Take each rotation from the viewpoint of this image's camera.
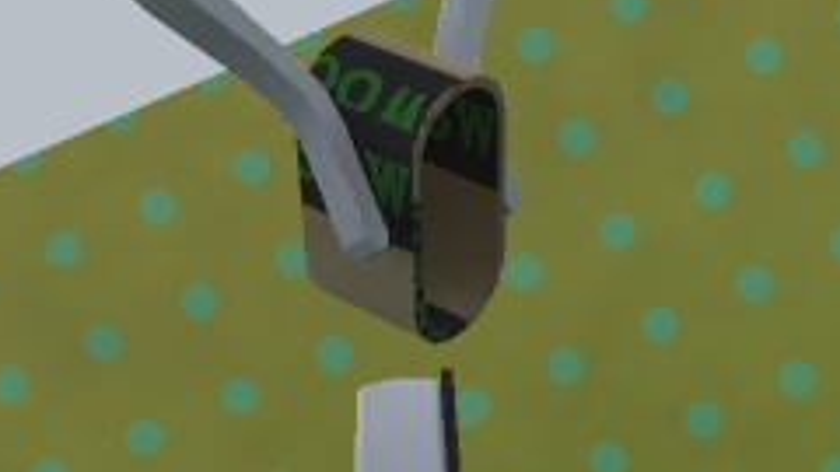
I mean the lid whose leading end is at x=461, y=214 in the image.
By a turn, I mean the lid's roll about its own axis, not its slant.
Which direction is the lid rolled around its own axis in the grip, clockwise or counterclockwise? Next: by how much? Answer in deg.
Counterclockwise, 19°
